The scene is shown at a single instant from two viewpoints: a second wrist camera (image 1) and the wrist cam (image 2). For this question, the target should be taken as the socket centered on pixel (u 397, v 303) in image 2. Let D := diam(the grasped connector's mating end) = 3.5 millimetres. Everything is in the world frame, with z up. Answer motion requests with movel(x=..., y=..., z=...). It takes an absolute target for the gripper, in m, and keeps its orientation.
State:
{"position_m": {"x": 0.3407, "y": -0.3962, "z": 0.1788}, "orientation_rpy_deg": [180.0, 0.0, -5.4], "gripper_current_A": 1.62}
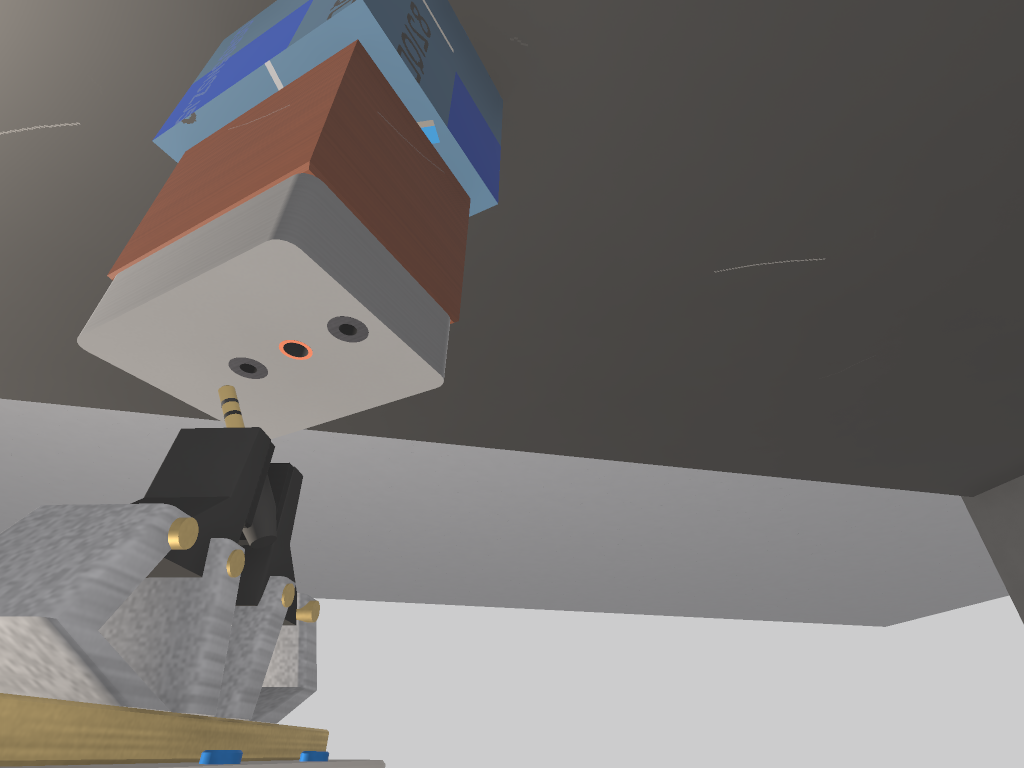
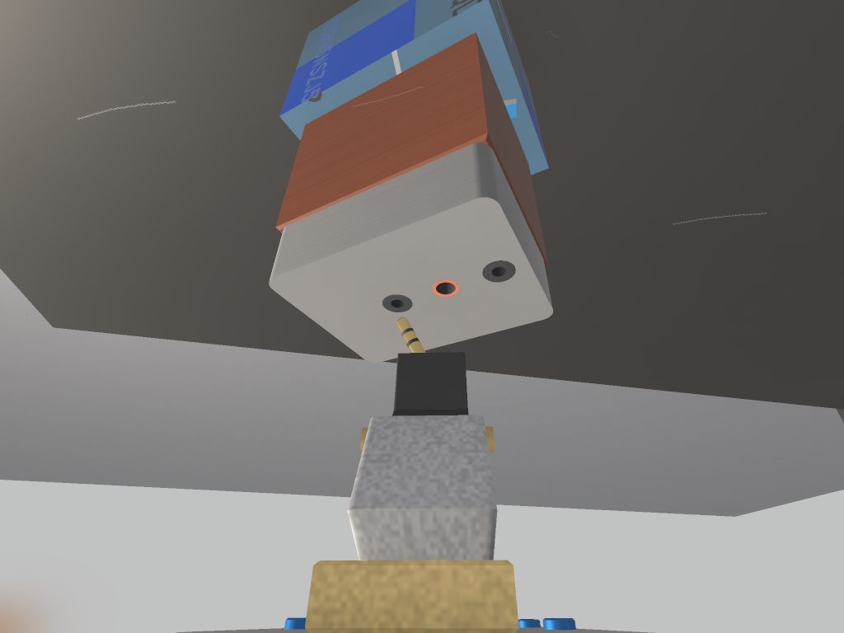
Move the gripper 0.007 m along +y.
movel(x=0.3407, y=-0.3892, z=0.1788)
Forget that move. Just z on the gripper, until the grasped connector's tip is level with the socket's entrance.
movel(x=0.3407, y=-0.3962, z=0.1668)
